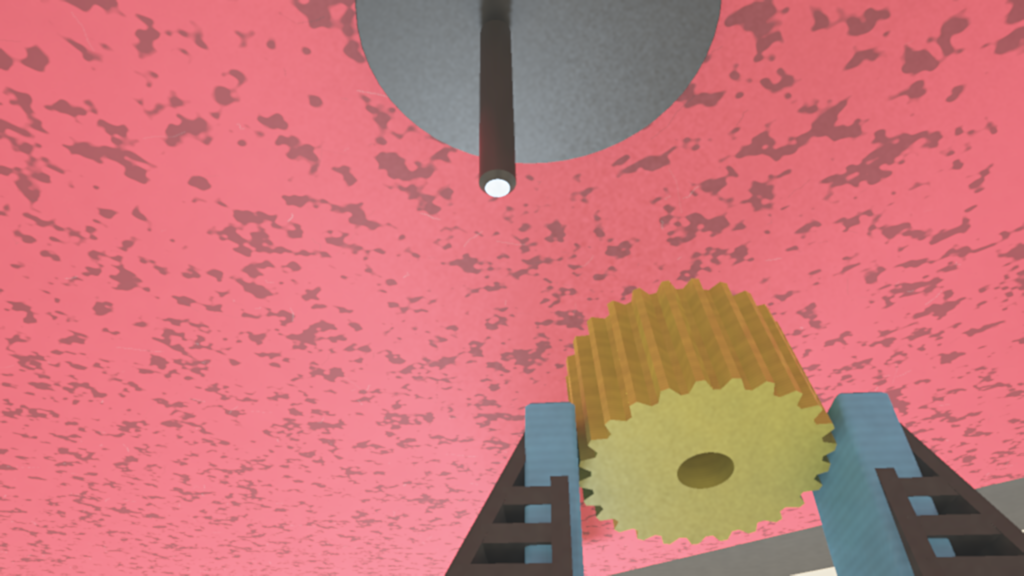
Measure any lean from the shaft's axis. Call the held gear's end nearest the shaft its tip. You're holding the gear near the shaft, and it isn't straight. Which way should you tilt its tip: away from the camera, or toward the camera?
toward
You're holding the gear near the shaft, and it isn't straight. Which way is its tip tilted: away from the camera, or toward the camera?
away
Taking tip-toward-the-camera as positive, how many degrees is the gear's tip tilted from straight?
-18 degrees
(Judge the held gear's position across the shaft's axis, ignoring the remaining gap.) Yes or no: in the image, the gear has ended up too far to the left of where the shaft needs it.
No
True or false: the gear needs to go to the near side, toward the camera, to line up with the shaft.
True
